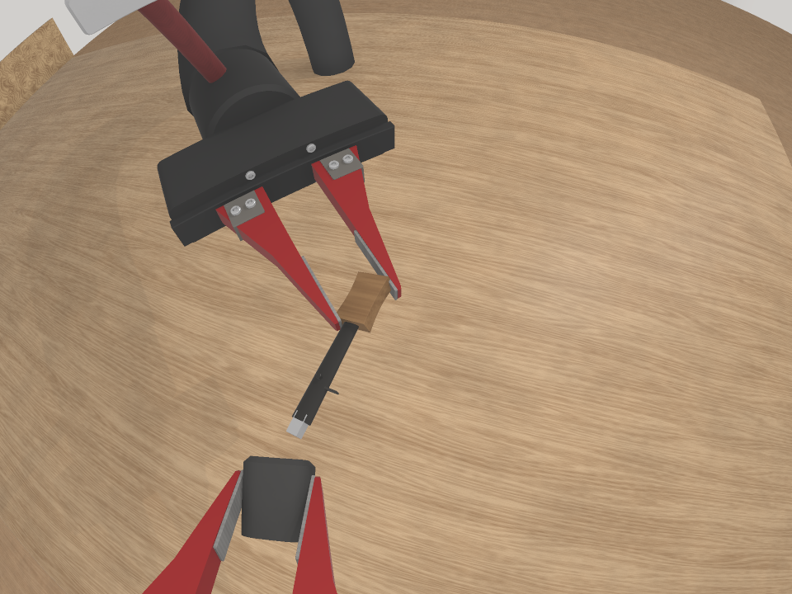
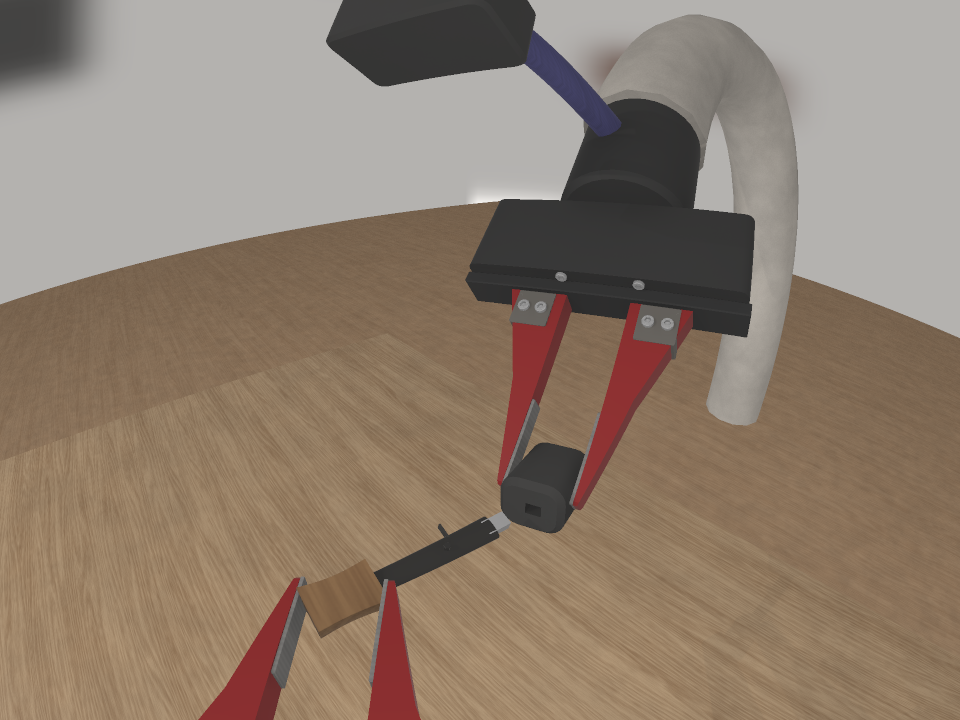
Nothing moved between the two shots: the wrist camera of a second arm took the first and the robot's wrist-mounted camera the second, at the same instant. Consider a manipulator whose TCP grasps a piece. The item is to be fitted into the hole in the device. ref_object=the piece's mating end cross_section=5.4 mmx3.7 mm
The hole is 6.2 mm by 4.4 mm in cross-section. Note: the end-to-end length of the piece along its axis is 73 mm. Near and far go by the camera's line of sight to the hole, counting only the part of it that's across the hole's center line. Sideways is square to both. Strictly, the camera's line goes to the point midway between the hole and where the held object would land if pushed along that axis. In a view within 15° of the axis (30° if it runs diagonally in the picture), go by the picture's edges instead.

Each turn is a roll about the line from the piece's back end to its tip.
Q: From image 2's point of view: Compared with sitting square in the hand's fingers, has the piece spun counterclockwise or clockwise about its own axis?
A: clockwise

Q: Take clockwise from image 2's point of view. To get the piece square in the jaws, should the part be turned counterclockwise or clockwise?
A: counterclockwise

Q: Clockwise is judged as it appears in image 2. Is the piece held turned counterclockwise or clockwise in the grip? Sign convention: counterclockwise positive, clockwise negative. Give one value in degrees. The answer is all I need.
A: -22
